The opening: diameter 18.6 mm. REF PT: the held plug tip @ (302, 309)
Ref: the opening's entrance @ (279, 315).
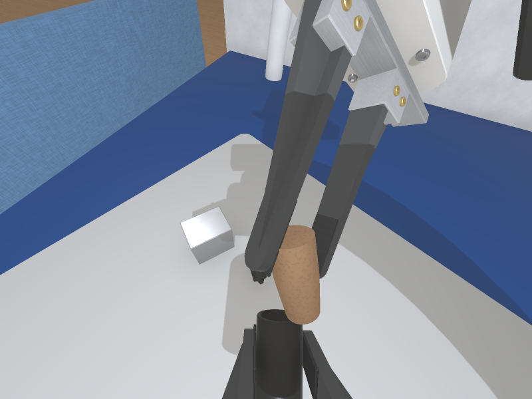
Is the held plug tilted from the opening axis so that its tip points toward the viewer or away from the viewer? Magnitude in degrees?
32° away
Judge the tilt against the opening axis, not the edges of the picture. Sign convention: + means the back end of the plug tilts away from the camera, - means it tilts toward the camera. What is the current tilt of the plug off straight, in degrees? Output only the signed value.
-32
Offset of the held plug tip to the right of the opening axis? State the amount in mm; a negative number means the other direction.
10
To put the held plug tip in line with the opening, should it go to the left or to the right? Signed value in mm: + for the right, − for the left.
-10
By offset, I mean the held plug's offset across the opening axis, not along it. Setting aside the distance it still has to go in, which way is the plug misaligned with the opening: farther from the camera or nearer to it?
Nearer
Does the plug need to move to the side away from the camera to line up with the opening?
Yes
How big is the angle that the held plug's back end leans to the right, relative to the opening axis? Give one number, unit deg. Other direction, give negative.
-10
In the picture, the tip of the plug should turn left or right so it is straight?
left
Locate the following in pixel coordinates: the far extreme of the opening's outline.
(280, 309)
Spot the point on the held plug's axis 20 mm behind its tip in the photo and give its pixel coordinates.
(295, 268)
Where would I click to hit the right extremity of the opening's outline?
(299, 316)
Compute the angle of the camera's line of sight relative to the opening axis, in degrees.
75
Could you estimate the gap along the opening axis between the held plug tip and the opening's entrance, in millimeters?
5
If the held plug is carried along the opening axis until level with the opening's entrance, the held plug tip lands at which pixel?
(302, 323)
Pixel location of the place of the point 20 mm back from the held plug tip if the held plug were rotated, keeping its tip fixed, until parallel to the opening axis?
(302, 260)
